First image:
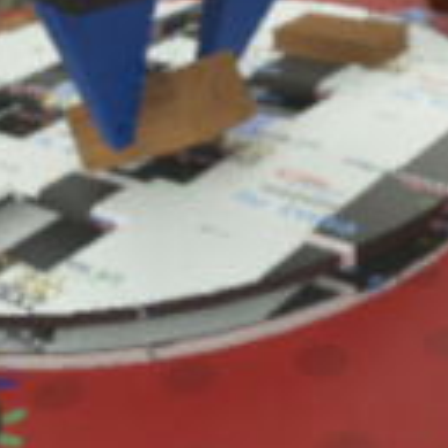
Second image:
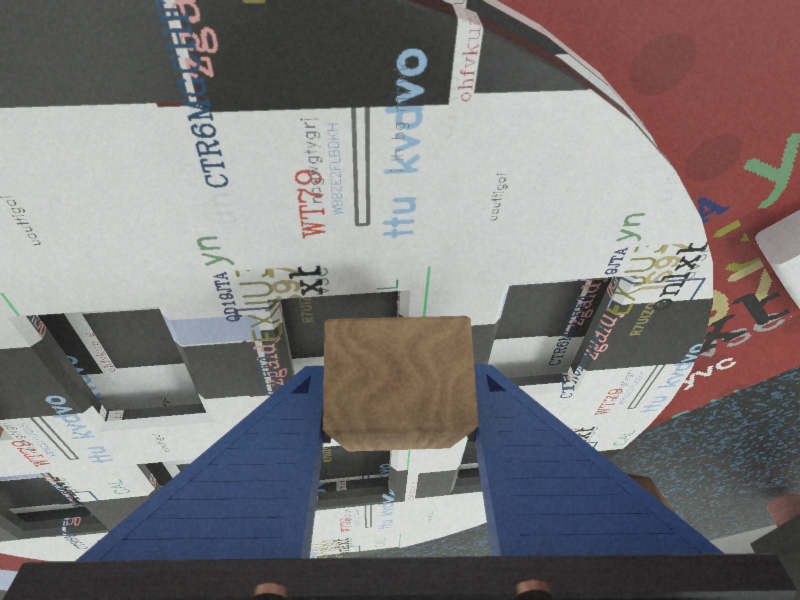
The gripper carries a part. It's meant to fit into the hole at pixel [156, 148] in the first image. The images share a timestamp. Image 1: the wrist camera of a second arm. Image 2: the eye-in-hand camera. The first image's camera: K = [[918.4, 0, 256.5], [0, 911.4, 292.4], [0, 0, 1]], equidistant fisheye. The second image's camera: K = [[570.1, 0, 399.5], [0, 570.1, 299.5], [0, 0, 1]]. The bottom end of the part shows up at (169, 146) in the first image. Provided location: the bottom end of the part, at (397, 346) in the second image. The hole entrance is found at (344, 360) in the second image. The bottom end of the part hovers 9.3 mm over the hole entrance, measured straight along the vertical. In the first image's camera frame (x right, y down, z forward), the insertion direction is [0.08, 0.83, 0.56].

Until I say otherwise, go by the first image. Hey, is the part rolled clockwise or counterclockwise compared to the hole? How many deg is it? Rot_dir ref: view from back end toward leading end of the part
counterclockwise, 3 degrees

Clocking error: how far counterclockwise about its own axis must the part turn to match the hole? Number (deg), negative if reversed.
-3

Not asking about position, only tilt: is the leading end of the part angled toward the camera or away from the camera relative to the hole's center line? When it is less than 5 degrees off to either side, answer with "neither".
toward

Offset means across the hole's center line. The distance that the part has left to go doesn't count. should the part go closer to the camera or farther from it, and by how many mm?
farther from the camera, 20.8 mm

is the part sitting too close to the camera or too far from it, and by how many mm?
too close to the camera, 20.8 mm

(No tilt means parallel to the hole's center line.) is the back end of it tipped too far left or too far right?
left

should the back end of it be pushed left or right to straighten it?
right

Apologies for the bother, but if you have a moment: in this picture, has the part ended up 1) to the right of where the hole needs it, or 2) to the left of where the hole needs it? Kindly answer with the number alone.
1

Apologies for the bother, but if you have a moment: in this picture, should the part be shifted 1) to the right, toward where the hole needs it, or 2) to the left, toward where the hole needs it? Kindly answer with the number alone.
2
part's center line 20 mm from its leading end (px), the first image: (145, 80)
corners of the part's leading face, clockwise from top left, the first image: (89, 173), (146, 146), (253, 118), (196, 145)
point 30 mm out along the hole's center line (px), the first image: (143, 57)
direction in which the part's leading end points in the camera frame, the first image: [0.33, 0.90, 0.27]
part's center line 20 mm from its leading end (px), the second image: (399, 439)
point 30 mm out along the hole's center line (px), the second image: (351, 474)
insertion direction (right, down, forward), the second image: [-0.12, -0.76, 0.64]
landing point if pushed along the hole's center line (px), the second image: (392, 313)
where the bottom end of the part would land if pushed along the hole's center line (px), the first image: (173, 175)

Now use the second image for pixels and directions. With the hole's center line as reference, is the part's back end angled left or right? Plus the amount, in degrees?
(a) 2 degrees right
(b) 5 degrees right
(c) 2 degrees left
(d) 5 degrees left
d

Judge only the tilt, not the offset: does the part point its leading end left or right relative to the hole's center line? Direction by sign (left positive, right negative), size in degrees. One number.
-5
